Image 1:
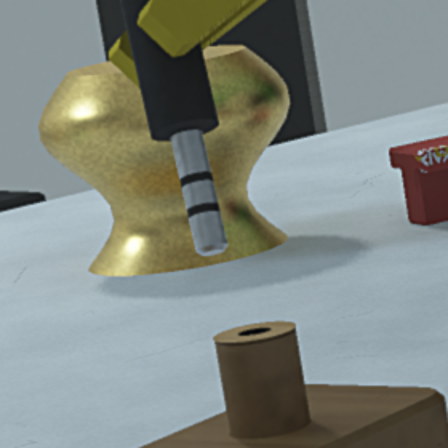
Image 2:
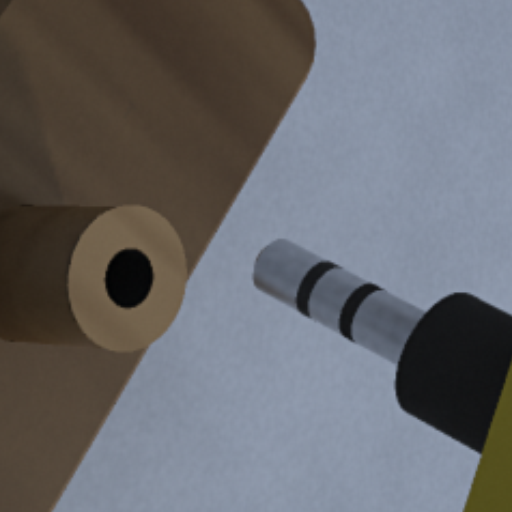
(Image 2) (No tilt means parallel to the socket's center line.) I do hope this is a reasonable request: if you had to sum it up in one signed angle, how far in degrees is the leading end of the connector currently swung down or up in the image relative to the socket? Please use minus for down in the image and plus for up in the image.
+20.1°
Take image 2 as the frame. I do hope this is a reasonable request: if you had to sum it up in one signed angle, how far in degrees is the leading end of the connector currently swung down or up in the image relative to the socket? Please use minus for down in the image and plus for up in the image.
+20.1°
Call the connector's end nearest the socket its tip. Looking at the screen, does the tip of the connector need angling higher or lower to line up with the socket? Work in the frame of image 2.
Lower
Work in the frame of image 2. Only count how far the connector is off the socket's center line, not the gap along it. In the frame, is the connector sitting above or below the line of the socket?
Above
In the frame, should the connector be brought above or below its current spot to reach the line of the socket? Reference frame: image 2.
Below
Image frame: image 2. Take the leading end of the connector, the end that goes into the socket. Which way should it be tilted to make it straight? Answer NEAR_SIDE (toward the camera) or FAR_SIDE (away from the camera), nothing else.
FAR_SIDE
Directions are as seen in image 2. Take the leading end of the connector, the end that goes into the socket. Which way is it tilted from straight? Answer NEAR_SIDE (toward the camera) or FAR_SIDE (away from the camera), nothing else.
NEAR_SIDE
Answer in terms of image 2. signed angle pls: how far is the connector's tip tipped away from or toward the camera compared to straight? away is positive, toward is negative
-7.4°
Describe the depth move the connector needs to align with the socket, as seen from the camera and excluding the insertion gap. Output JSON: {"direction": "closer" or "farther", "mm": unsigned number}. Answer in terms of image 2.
{"direction": "closer", "mm": 2.8}
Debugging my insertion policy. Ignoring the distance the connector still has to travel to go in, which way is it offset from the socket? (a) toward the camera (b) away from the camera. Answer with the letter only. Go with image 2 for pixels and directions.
b
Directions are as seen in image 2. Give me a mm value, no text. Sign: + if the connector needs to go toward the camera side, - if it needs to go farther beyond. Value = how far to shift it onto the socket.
2.8
